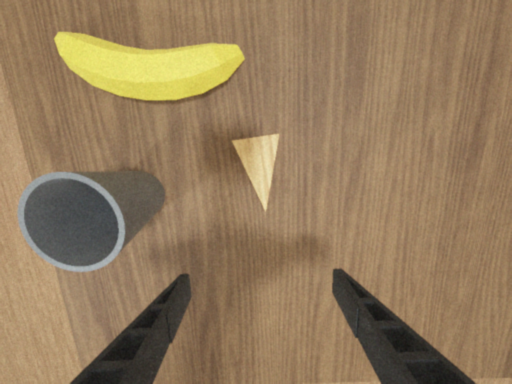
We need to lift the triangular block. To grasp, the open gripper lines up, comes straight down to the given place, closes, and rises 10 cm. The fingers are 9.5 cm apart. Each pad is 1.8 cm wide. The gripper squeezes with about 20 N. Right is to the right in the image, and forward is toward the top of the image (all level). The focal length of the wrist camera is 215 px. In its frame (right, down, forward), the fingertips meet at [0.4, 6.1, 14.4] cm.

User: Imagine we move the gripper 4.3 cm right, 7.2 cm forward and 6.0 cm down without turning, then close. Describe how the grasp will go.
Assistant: A finger hits the triangular block on the way in.
